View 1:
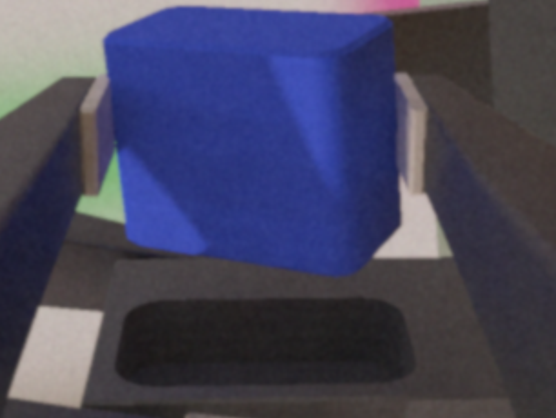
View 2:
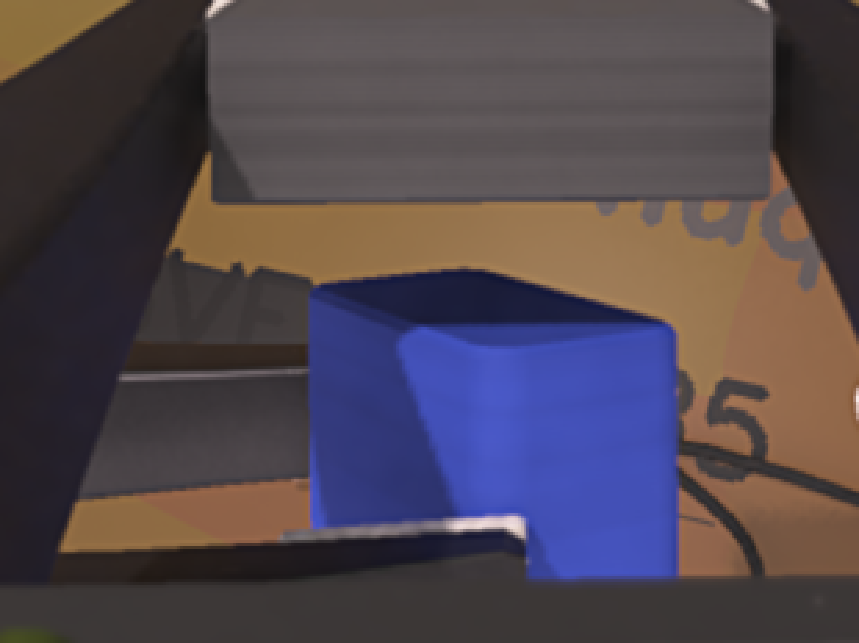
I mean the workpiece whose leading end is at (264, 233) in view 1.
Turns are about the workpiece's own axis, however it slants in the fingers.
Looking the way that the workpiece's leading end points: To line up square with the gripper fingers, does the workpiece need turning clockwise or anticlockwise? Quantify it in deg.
anticlockwise, 29.6°
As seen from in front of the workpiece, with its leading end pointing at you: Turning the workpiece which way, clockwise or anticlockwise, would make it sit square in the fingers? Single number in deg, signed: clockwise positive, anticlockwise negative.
29.6
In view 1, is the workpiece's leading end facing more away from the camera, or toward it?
away
